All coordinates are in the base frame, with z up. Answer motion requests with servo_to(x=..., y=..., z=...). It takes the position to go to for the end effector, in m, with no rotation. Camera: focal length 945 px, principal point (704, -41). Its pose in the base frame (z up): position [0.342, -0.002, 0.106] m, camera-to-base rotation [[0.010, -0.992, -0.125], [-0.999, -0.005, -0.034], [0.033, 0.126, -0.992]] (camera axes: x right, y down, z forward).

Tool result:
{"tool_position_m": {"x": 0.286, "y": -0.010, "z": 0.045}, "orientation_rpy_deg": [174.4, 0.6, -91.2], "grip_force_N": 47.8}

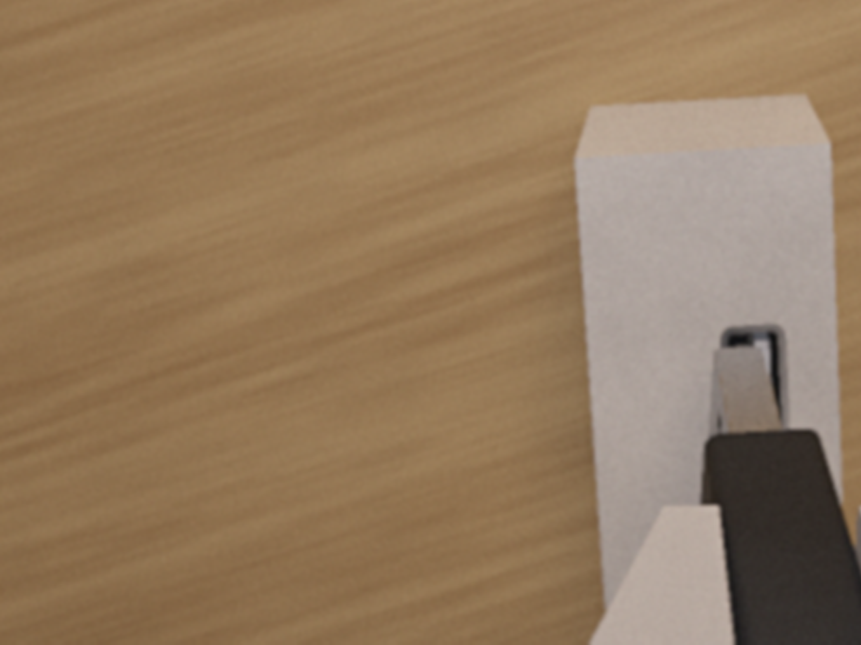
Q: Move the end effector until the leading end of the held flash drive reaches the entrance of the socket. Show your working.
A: Now at {"x": 0.286, "y": -0.010, "z": 0.045}
Move by {"x": -0.003, "y": -0.003, "z": -0.006}
x: 0.286 - 0.003 = 0.283
y: -0.010 - 0.003 = -0.013
z: 0.045 - 0.006 = 0.039
Final answer: servo_to(x=0.283, y=-0.013, z=0.039)
